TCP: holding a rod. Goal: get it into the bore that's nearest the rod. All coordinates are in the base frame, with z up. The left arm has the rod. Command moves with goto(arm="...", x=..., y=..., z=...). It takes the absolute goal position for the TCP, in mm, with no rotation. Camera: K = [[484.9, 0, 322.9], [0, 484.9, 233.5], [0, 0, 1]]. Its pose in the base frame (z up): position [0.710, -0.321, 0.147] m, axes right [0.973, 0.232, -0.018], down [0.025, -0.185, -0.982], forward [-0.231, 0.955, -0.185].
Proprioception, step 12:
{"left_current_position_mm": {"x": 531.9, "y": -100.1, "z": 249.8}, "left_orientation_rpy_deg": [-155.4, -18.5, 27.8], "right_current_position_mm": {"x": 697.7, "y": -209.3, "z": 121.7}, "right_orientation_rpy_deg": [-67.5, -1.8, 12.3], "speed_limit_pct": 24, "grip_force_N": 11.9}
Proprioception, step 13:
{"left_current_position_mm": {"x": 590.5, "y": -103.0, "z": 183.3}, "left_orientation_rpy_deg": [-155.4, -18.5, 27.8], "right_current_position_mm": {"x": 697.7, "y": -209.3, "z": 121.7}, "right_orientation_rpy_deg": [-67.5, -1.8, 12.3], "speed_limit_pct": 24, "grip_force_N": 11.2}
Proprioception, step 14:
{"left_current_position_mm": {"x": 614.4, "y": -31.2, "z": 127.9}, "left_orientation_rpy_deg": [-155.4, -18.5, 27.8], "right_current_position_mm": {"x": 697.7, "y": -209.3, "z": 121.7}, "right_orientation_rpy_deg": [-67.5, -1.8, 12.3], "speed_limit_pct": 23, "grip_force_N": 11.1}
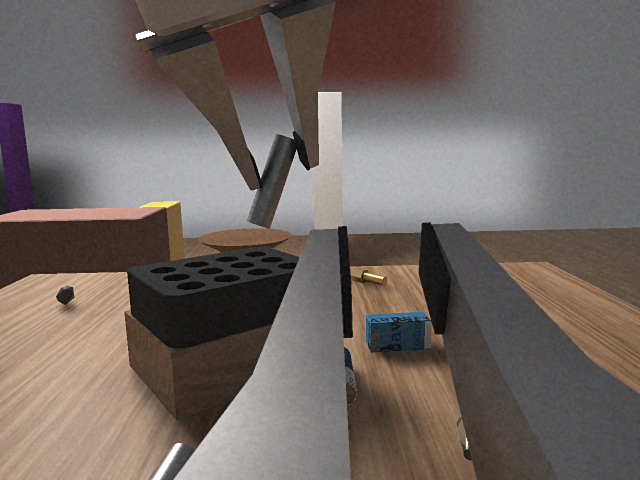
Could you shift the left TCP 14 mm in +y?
goto(arm="left", x=614.4, y=-17.2, z=127.9)
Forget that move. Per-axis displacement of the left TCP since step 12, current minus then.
{"x": 82.5, "y": 68.9, "z": -121.9}
